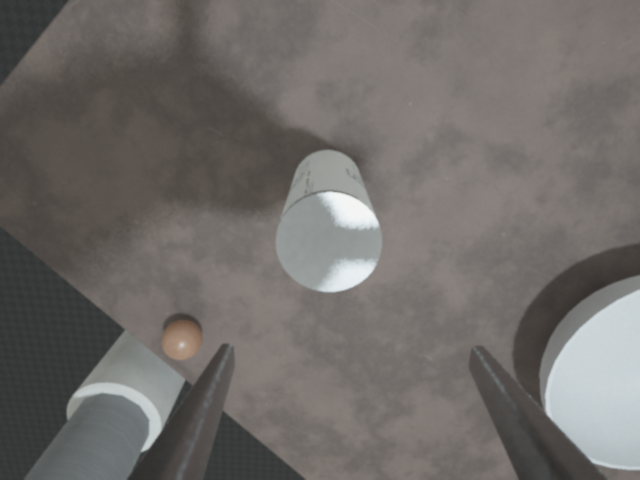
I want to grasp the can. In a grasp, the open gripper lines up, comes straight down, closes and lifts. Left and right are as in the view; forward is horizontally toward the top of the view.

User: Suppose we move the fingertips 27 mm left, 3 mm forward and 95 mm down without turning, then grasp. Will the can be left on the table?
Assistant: Yes

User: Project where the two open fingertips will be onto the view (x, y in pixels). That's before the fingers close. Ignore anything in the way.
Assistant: (220, 246) and (367, 247)

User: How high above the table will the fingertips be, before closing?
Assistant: 109 mm

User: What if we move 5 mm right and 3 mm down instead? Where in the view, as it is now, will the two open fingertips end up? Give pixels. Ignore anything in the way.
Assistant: (250, 350) and (481, 352)

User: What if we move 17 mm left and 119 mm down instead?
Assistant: (246, 236) and (380, 237)
